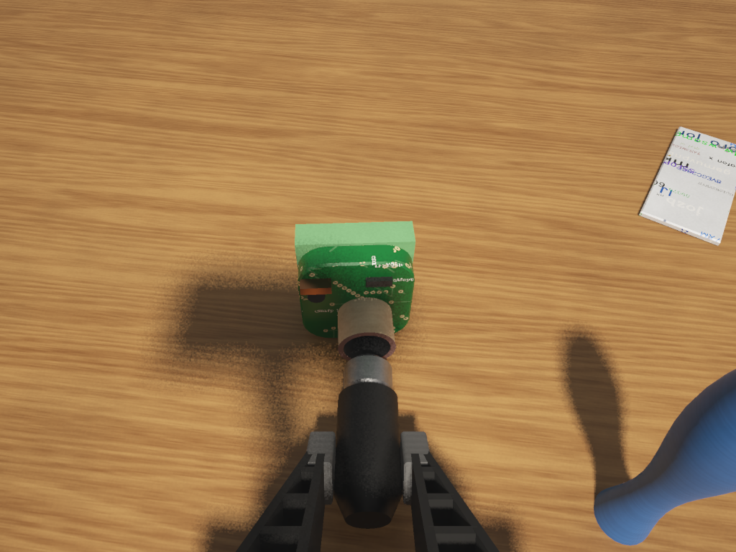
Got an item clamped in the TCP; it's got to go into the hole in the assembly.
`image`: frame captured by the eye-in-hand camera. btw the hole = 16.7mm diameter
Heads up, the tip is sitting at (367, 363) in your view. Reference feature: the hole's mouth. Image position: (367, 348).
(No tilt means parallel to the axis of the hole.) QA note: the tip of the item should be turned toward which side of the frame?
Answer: Left
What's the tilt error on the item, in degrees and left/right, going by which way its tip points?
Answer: 3° right
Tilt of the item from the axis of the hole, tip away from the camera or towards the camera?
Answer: away
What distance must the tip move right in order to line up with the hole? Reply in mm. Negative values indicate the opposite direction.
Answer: 0.1
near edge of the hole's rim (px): (366, 335)
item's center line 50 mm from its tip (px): (368, 512)
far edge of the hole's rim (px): (367, 360)
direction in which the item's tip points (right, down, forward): [0.00, -0.70, 0.71]
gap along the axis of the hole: 6.2 mm
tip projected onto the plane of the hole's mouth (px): (366, 348)
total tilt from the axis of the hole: 6°
